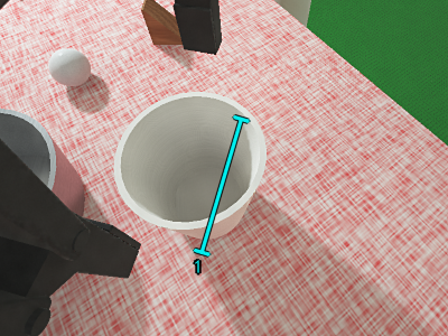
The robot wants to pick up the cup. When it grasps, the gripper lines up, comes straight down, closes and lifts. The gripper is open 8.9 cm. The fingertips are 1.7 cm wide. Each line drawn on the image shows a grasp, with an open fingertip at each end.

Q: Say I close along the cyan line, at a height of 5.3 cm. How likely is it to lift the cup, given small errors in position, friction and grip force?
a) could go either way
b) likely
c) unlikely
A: b
